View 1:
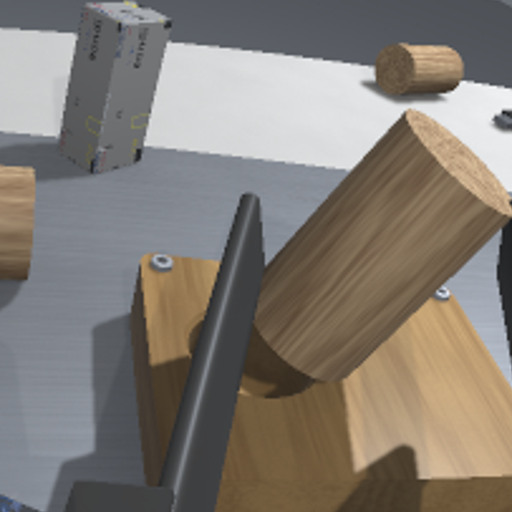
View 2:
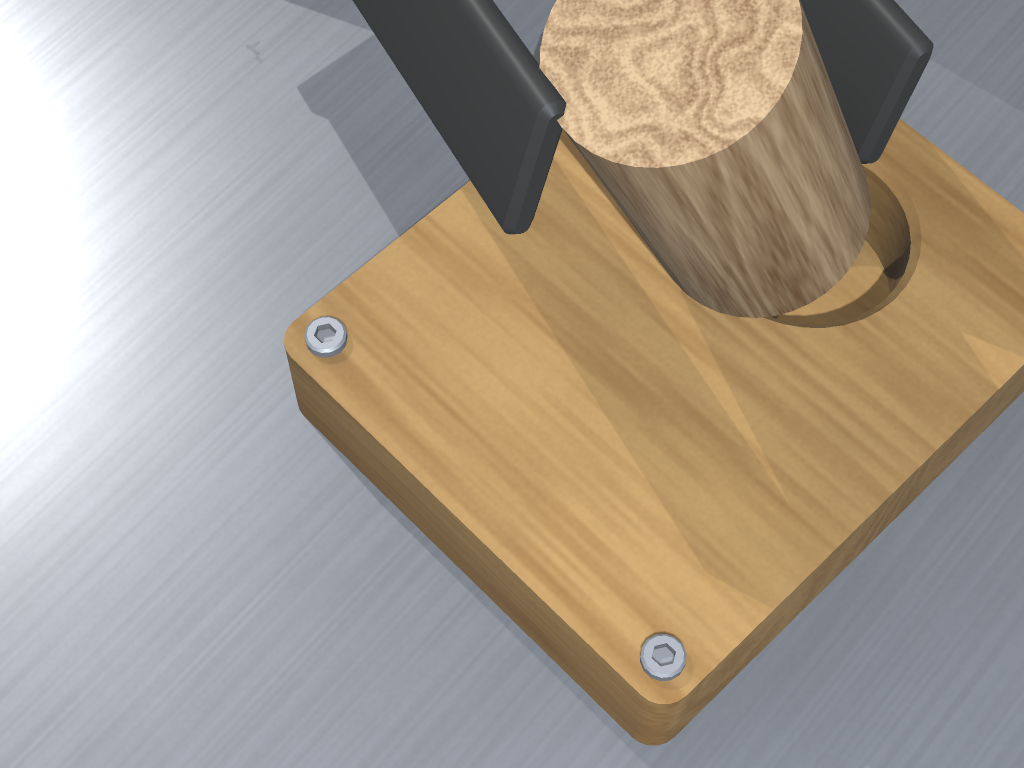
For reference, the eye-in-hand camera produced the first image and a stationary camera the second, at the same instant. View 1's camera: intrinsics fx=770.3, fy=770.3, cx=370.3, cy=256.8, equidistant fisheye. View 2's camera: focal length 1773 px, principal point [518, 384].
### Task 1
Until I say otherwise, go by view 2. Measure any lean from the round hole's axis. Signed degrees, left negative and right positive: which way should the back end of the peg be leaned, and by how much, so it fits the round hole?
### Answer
+16°
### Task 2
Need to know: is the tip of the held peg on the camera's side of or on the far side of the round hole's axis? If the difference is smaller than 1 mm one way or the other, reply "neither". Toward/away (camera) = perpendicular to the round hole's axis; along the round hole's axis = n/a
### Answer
Camera's side
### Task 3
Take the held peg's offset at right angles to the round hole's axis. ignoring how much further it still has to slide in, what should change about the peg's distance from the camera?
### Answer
make it farther
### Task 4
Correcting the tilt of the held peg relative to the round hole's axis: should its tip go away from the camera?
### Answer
No
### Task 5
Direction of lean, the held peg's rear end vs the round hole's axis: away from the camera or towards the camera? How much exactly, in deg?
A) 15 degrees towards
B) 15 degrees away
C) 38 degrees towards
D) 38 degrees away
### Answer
A
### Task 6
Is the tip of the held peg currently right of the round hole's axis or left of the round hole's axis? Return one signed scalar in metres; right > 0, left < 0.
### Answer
-0.007
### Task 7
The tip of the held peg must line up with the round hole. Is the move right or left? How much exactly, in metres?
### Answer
0.007 m right
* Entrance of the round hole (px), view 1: [253, 348]
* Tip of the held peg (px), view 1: [301, 328]
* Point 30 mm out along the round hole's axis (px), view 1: [286, 242]
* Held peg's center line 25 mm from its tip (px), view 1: [371, 254]
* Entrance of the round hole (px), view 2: [806, 228]
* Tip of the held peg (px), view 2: [761, 214]
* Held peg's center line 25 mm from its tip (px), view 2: [722, 143]
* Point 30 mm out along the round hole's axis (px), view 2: [841, 106]
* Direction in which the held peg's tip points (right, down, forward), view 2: [0.32, 0.28, 0.90]
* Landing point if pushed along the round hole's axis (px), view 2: [752, 250]
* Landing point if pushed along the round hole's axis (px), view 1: [290, 359]
